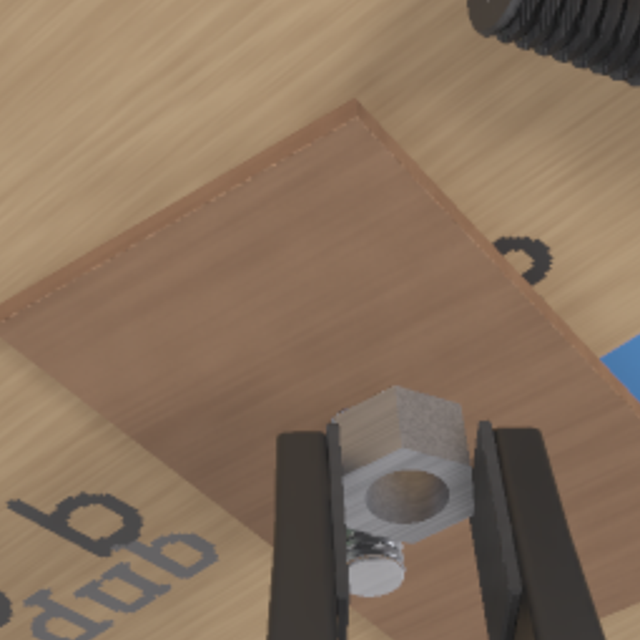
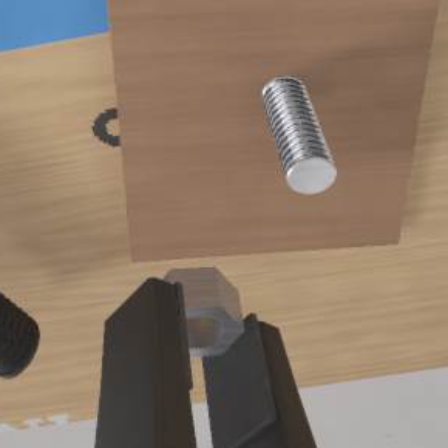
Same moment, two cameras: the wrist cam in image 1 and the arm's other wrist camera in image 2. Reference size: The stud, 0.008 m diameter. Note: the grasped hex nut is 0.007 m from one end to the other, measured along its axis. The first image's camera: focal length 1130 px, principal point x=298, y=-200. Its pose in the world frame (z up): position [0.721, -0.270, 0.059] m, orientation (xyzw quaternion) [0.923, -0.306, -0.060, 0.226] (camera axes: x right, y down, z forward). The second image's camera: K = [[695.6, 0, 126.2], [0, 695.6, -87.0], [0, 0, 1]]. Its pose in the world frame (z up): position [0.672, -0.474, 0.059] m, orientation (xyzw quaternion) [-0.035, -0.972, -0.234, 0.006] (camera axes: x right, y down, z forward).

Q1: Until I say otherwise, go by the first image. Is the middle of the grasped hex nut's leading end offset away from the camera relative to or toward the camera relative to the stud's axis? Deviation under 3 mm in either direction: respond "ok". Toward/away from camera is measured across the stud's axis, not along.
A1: Toward
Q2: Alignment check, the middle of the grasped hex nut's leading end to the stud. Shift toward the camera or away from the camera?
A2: Away
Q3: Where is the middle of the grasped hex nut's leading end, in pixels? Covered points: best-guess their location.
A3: x=399, y=431
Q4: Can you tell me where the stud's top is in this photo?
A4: x=371, y=578
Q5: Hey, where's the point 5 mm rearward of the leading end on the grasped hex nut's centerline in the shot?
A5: x=405, y=479
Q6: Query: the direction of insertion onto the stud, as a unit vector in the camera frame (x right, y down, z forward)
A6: [-0.03, -0.45, 0.89]
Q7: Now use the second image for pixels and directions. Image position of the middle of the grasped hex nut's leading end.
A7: x=193, y=291
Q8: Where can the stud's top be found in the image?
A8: x=311, y=177
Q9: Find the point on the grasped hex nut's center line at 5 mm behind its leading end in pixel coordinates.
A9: x=196, y=321
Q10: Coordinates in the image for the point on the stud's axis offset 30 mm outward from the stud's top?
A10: x=381, y=384
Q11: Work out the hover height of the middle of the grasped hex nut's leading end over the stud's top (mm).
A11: 1.9 mm
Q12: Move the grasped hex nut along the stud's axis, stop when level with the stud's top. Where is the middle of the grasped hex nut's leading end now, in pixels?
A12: x=192, y=280
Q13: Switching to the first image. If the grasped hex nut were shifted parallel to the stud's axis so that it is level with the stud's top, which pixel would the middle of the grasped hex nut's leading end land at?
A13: x=397, y=414
